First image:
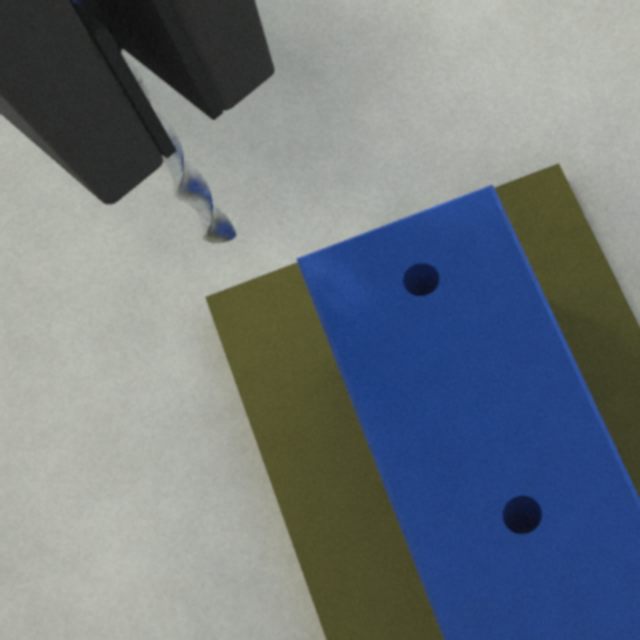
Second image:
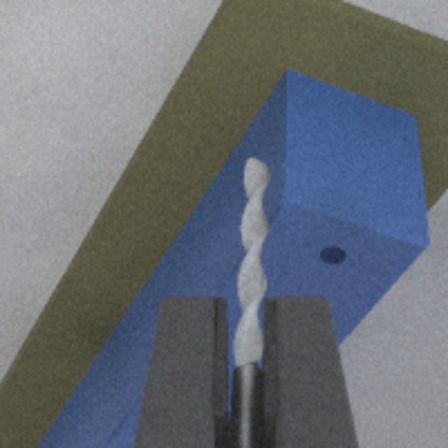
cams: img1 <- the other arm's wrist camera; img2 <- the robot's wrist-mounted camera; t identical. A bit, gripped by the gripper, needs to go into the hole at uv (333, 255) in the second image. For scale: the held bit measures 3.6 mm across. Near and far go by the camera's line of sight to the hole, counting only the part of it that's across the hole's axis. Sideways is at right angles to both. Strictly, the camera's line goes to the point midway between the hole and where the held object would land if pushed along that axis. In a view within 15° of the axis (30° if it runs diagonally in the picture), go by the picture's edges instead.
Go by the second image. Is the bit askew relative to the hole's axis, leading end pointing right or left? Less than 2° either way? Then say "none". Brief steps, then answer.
Leading end at (258, 165)
30 mm back along its center line: (249, 354)
If it were straight, that would be at (251, 362)
The difference has a component of 2.0 px left
At about 8.8 px/mm, that's 2.0 / 8.8 = 0.2 mm
Its back end leans asin(0.2 / 30) = 0° that way
Answer: none
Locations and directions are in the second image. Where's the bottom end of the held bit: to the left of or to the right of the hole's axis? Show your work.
Leading end at (258, 165), hole at (333, 255)
Gap along the axis ≈ 0.8 mm
Pushed straight in, it lands at (258, 161)
Its miss has a component of 74.6 px left
Scale that way ≈ 7.17 px/mm
Offset = 74.6 / 7.17 = 10.4 mm
Answer: Left
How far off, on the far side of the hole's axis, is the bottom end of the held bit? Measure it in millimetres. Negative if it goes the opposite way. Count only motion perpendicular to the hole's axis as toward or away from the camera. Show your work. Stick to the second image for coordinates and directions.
The second image: leading end at (258, 165), hole at (333, 255)
The first image: leading end at (220, 236), hole at (421, 279)
Let g be the gap along the axis, d the offset away from the second image's camera, and s the offset to the right in the second image
s ≈ -10.4 mm
In the second image it looks -11.9 mm out along the axis: 0.78 g + 0.62 d + 0.02 s = -11.9
In the first image it looks 10.0 mm out along the axis: 0.44 g - 0.75 d + 0.49 s = 10.0
Solving: g = 0.7 mm, d = -19.7 mm
Answer: -19.7
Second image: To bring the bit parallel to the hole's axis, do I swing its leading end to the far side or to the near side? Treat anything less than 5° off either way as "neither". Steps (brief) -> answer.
Leading end at (258, 165)
30 mm back along its center line: (249, 354)
If it were straight, that would be at (251, 362)
The difference has a component of 7.6 px to the near side
At about 5.15 px/mm, that's 7.6 / 5.15 = 1.5 mm
Its back end leans asin(1.5 / 30) = 3° that way, so its leading end points to the far side
Answer: neither
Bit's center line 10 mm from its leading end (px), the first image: (190, 189)
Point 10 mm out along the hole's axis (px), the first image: (409, 237)
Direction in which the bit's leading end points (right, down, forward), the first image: [0.03, 0.41, 0.91]
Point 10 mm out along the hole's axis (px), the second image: (335, 314)
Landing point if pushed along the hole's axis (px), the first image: (222, 239)
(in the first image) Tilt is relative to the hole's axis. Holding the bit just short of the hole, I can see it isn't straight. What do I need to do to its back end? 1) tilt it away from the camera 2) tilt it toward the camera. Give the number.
2
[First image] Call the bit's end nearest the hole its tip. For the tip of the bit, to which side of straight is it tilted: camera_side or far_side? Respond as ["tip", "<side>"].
["tip", "camera_side"]
